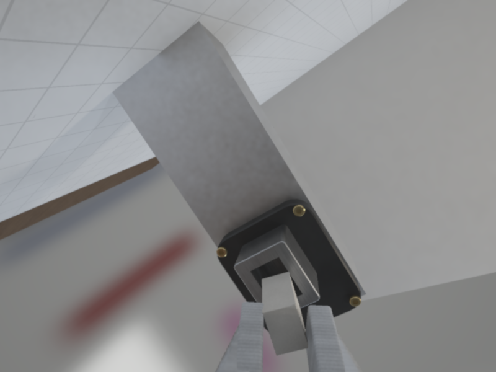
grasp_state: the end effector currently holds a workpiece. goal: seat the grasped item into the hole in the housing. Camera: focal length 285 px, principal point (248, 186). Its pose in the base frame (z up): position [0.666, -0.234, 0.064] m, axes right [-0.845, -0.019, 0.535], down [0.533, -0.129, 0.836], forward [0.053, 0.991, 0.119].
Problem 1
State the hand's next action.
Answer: Tilt the workpiece's rear end 6° left and 5° away from the camera, pivoting on its leading end. Roll it 15° counterclockwise, as seen from its rear end. Shift the workpiece 2.7 mm left and 3.6 mm towards the camera. Then push it straight in.

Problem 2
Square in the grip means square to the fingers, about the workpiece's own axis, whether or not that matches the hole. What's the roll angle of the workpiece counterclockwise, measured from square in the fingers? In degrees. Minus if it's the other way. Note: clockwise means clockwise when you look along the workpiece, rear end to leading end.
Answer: +18

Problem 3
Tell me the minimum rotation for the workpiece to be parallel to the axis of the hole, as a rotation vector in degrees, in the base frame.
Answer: [-1, 0, 8]

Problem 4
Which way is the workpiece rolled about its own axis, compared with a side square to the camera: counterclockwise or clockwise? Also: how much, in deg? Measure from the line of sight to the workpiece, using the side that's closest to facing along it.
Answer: counterclockwise, 9°

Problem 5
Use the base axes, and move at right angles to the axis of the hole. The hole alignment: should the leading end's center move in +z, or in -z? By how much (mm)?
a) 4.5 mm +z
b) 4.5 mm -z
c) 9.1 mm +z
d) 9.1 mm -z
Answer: b

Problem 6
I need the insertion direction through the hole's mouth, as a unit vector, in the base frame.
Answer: [-0.21, 0.98, 0.00]
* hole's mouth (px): (276, 282)
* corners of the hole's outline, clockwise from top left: (250, 271), (278, 256), (302, 294), (273, 307)
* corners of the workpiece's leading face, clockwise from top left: (262, 278), (288, 271), (299, 307), (273, 314)
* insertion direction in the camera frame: [0.16, -0.24, 0.96]
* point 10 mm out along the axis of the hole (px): (274, 295)
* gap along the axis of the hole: 2.4 mm
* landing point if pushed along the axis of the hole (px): (281, 290)
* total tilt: 8°
